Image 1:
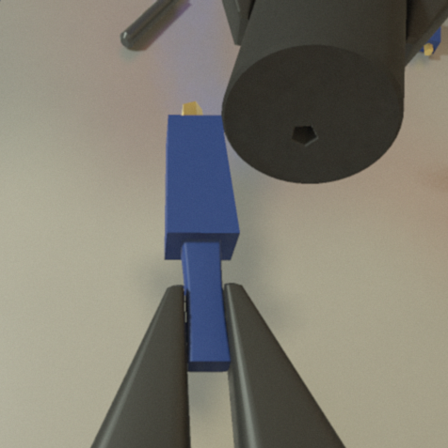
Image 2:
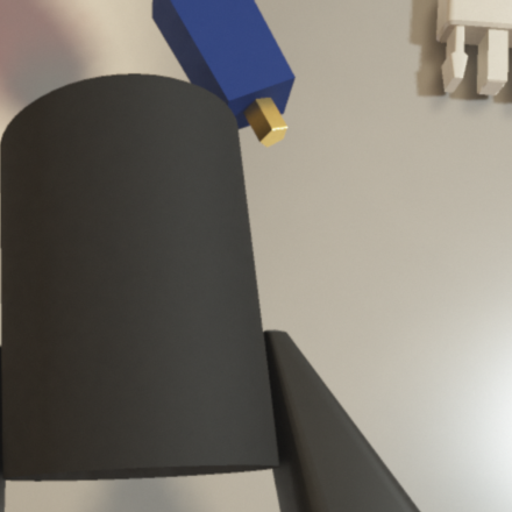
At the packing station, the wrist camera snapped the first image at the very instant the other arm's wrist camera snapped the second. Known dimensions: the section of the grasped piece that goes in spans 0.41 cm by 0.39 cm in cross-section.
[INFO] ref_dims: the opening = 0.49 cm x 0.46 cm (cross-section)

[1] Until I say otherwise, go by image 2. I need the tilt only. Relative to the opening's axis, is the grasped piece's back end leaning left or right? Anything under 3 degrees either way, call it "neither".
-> left
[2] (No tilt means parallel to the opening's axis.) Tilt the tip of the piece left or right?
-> Left
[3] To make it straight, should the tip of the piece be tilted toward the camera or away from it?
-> The tip should be tilted 2.5° away from the camera.
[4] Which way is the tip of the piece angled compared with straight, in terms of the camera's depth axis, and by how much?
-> Toward the camera, 2.5°
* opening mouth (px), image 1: (303, 135)
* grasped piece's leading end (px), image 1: (191, 108)
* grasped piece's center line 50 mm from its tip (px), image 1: (207, 350)
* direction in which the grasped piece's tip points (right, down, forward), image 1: [-0.01, -0.88, 0.47]
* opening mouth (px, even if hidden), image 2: (115, 159)
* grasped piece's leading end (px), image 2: (274, 137)
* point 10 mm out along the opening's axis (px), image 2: (111, 99)
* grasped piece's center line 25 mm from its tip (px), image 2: (203, 13)
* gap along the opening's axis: 1 mm
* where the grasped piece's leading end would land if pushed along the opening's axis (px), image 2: (274, 142)
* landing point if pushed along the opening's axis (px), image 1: (192, 106)
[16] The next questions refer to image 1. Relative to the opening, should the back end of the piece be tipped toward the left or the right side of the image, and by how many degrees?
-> Toward the left side, 17.1 degrees
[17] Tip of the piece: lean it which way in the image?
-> Right
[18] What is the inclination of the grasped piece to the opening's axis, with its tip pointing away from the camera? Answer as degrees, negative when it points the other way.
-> -4.8
